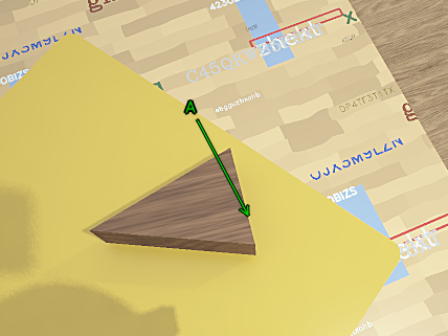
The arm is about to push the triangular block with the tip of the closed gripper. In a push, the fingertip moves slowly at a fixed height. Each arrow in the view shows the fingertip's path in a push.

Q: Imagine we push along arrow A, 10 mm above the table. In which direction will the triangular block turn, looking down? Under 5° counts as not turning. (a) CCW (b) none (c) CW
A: c
